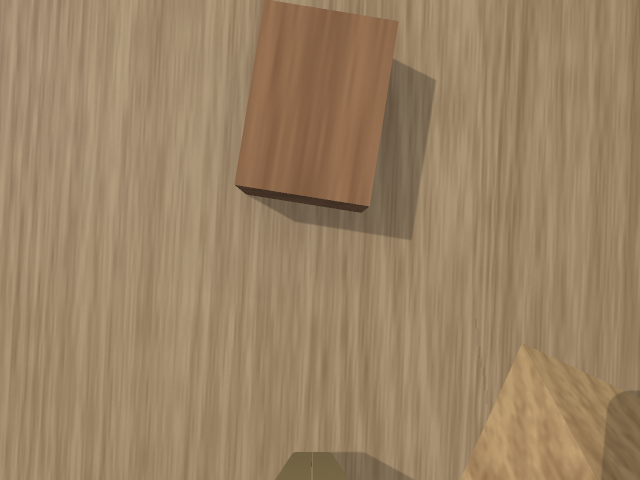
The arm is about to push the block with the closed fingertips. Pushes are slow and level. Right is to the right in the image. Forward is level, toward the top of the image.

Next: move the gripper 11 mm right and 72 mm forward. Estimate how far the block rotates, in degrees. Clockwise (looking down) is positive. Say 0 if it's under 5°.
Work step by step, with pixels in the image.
The push goes from (312, 458) to (354, 172).
In the image, it goes mostly up.
The center of mass is at (316, 114).
The push's line passes right of the center of mass.
Pushing up, right of the center of mass, turns it counterclockwise.
Answer: -12

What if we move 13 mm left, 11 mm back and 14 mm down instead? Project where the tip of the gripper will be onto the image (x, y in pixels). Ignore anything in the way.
(264, 479)
